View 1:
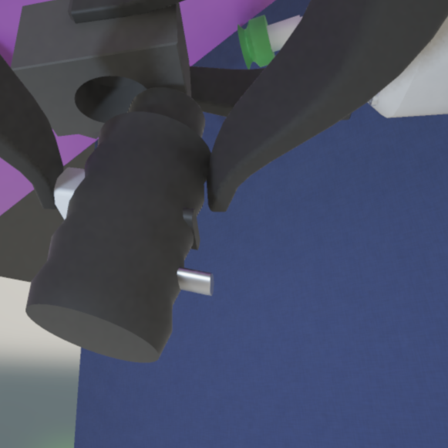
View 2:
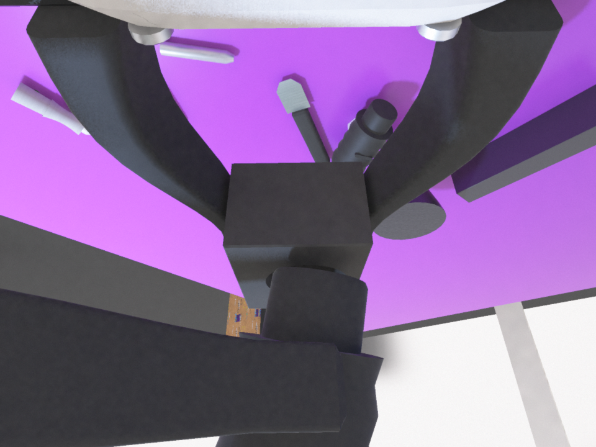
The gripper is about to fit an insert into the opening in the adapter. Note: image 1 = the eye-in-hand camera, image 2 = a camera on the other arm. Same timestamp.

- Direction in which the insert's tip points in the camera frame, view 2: [0.17, -0.94, 0.29]
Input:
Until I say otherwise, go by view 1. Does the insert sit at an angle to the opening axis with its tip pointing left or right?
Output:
Right
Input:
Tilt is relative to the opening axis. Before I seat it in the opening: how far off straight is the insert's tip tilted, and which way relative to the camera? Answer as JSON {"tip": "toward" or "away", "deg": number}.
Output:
{"tip": "away", "deg": 7}
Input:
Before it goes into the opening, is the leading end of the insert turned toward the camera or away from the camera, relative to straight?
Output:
away
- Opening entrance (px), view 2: (306, 282)
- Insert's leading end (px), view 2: (320, 277)
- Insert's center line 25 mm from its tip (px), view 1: (148, 171)
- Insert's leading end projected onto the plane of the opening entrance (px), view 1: (167, 100)
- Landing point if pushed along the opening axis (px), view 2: (319, 257)
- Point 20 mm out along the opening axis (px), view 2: (308, 344)
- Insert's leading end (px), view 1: (167, 115)
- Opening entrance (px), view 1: (113, 101)
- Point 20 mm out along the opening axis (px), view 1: (111, 150)
